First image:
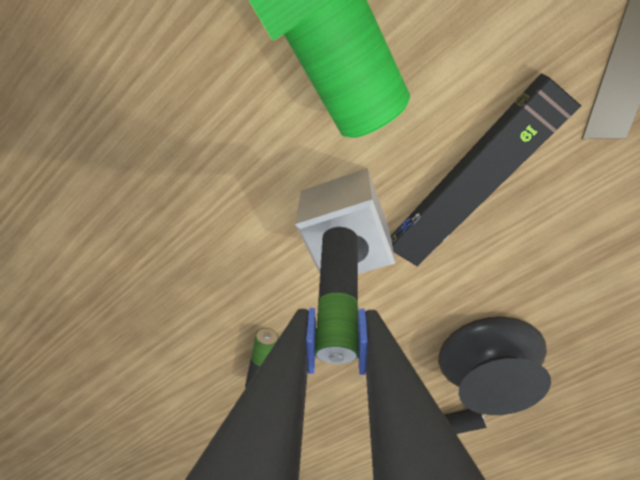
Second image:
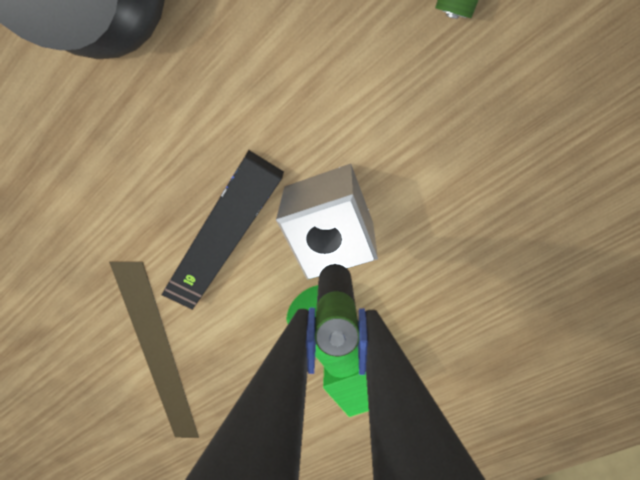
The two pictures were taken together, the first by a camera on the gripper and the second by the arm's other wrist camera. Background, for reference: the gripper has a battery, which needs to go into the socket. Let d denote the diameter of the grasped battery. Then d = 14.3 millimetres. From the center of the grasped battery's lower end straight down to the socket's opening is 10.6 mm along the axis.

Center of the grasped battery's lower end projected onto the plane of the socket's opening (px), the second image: (335, 263)
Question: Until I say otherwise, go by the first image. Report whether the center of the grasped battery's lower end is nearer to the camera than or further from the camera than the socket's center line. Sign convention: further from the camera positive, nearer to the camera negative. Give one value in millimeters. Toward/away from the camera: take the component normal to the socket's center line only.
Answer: -13
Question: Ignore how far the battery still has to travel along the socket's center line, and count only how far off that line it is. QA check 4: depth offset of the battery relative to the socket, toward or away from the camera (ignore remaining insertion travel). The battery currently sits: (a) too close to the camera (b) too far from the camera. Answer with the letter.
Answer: a
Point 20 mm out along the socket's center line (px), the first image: (351, 277)
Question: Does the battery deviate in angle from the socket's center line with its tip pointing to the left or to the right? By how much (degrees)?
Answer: Right, 2 degrees
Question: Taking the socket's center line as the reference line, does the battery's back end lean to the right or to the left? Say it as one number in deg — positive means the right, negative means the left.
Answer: -2
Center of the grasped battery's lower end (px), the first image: (339, 237)
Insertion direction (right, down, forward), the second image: [0.03, -0.54, 0.84]
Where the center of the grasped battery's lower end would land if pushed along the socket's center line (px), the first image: (339, 224)
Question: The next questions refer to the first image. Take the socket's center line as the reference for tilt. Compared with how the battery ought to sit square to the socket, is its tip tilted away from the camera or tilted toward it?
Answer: Toward it
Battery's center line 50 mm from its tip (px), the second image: (337, 337)
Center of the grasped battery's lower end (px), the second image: (334, 278)
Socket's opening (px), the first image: (350, 249)
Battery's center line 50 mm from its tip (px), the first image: (336, 355)
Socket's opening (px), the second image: (324, 239)
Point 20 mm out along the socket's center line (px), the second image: (322, 267)
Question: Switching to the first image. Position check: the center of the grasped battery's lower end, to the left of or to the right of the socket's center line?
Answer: Left
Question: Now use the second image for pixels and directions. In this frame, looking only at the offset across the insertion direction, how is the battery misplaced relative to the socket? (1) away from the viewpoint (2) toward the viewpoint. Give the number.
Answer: 1
